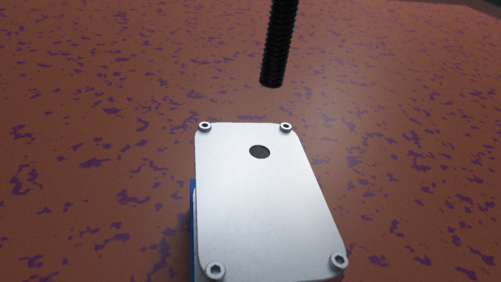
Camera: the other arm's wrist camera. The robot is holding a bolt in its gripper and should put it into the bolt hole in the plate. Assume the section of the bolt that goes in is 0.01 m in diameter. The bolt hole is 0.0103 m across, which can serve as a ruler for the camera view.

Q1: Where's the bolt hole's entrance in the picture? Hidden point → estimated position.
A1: [259, 151]
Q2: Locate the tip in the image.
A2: [270, 82]
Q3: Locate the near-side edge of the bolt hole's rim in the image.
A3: [258, 158]
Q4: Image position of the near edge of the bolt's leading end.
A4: [269, 88]
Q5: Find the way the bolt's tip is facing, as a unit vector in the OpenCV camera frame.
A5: [-0.12, 0.78, 0.62]
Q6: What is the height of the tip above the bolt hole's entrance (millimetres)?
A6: 36.4 mm
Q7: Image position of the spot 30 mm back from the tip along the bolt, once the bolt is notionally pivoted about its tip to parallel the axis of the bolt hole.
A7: [284, 5]
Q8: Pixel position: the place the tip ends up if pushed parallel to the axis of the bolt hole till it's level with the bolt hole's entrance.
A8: [258, 151]
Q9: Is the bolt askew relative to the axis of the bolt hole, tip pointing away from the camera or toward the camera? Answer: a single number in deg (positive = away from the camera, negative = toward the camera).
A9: 0
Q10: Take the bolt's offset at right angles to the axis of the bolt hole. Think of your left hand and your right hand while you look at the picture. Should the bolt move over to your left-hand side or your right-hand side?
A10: It should move over to the right-hand side.
